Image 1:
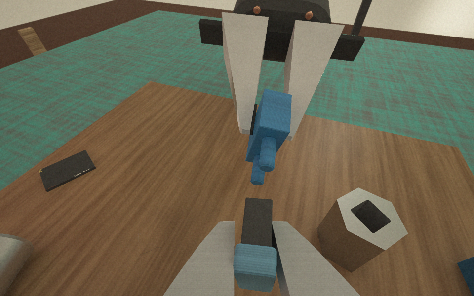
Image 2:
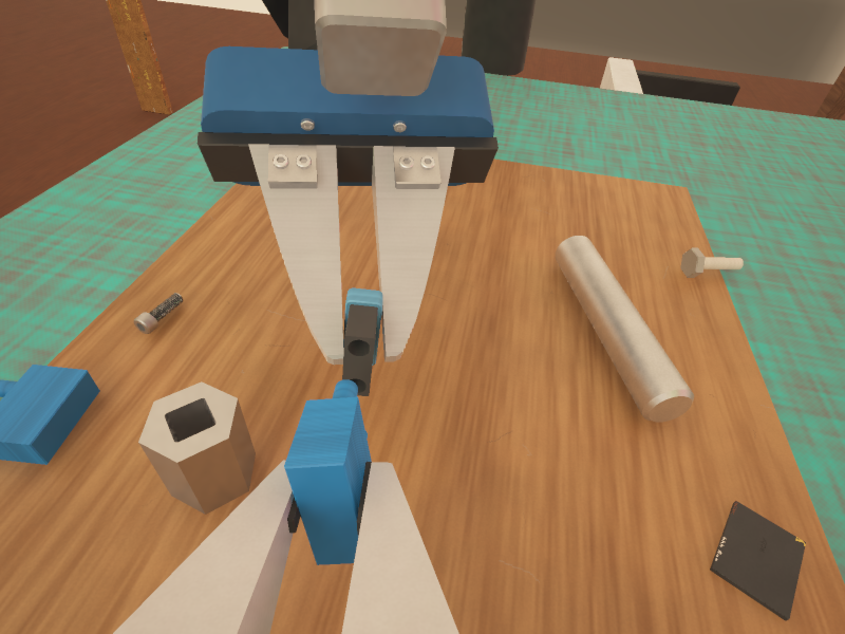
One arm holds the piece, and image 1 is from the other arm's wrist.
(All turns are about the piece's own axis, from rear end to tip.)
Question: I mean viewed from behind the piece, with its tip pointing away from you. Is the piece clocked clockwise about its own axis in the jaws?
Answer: No
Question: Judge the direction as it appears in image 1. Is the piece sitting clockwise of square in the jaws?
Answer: Yes
